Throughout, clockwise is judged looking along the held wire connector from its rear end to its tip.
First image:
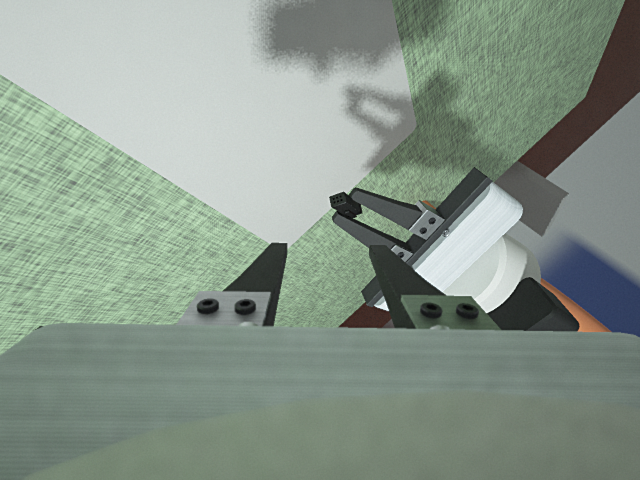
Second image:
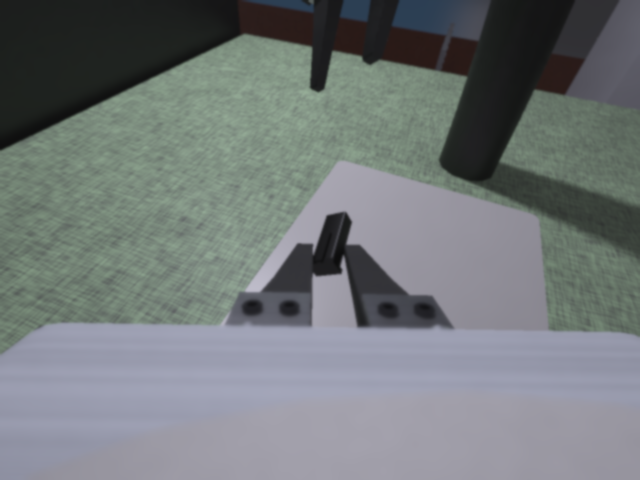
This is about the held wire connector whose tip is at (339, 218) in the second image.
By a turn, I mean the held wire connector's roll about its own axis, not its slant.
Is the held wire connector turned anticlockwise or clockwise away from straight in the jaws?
Anticlockwise
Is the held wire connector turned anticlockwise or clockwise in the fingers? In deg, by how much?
30° anticlockwise
